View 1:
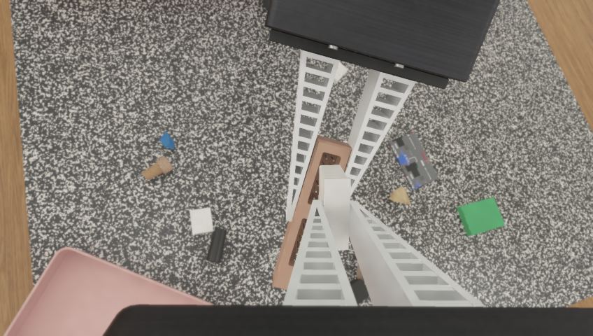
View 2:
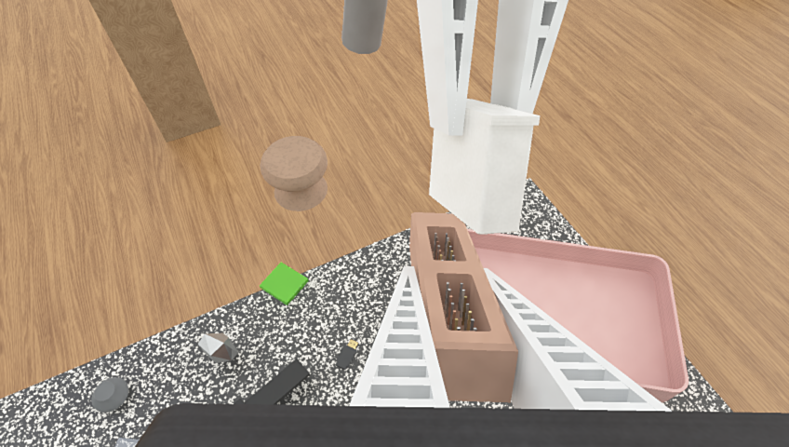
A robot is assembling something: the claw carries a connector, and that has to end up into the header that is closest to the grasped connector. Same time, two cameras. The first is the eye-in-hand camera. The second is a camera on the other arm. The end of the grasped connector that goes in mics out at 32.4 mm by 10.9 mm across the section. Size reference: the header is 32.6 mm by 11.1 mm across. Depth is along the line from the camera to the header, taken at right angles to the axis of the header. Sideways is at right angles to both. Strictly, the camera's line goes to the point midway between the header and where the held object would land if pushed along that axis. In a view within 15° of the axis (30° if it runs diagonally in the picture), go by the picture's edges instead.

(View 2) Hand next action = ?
Twist the connector 16° clockwise, as seen from its tail end. Then slide it straight in.
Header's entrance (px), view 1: (324, 180)
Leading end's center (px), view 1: (329, 195)
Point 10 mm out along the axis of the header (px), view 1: (325, 185)
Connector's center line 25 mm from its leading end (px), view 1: (336, 214)
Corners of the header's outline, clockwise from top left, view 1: (323, 151), (341, 156), (324, 208), (306, 203)
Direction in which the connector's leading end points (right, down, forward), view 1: [-0.03, -0.26, 0.96]
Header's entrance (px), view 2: (460, 299)
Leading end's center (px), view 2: (469, 211)
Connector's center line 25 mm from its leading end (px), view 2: (479, 113)
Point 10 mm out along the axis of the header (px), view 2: (464, 266)
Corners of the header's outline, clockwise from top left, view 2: (435, 272), (471, 274), (492, 331), (447, 330)
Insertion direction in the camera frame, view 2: [-0.04, 0.94, 0.34]
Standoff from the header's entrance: 25.6 mm
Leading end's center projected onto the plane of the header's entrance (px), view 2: (460, 299)
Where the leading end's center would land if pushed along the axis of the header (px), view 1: (324, 180)

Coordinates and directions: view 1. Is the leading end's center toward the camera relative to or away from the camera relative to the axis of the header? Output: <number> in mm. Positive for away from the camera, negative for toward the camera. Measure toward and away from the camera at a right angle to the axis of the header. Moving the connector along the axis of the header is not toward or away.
0.0

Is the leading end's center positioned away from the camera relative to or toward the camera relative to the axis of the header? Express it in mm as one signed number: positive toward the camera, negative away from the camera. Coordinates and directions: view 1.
0.0
